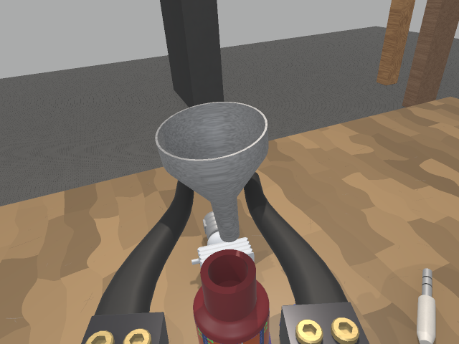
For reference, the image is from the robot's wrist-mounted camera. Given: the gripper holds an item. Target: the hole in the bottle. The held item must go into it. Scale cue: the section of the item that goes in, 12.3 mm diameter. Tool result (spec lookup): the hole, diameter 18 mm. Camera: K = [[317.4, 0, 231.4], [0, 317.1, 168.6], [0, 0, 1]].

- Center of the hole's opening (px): [228, 269]
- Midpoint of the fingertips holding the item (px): [218, 178]
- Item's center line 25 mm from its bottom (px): [223, 197]
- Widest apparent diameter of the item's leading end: 20 px
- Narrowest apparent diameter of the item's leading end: 15 px
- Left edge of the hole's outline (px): [207, 271]
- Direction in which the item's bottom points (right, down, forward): [0.11, 0.78, 0.61]
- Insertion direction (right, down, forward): [0.05, 0.85, 0.53]
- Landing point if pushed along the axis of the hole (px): [229, 236]
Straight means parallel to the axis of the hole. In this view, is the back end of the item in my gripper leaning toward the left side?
Yes
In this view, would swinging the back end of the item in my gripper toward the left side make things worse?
Yes
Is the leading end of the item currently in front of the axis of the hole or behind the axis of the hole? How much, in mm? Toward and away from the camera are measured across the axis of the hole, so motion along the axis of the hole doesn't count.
Behind, 21 mm
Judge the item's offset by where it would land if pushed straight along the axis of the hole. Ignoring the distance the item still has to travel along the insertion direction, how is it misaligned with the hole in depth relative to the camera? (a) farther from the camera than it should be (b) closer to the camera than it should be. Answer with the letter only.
a
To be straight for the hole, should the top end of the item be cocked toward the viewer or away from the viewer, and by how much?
Away from the viewer, 5.6°
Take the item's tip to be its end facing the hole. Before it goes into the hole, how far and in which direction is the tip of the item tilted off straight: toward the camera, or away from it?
5.6° away from the camera
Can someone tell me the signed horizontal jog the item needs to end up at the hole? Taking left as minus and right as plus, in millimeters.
-2 mm
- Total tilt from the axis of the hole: 6.7 degrees
